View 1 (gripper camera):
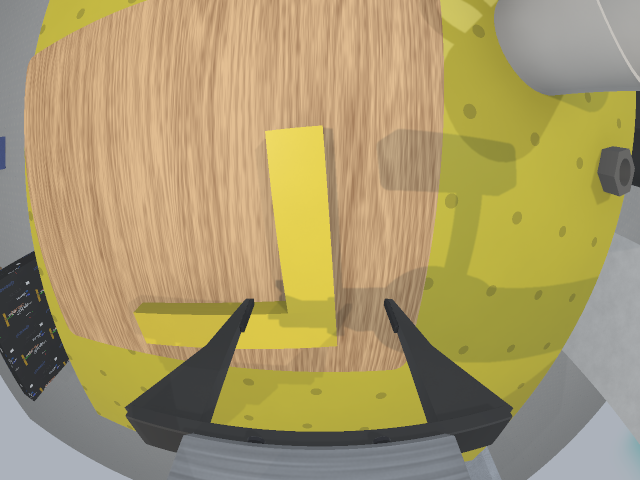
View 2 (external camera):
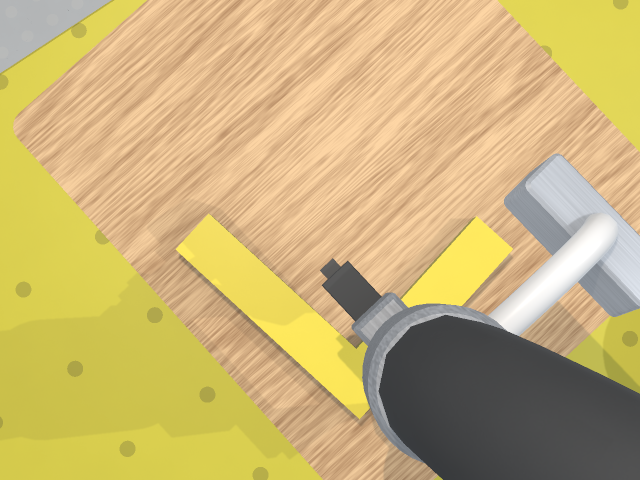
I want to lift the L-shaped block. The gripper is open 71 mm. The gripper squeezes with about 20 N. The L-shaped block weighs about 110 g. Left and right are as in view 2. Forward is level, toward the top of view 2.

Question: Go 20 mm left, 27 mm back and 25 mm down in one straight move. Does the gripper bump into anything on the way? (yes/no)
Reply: yes
